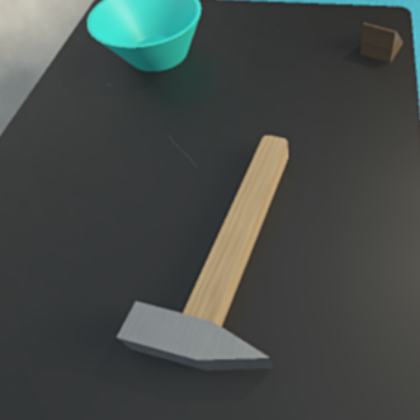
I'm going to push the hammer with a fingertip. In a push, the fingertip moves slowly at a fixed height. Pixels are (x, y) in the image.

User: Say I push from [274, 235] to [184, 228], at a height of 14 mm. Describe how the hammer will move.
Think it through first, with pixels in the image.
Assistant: In the image, it goes mostly left.
The center of mass is at [194, 325].
The push's line passes above the center of mass.
Pushing left, above the center of mass, turns it counterclockwise.
Answer: It slides, and turns counterclockwise by about 40° (seen from above).
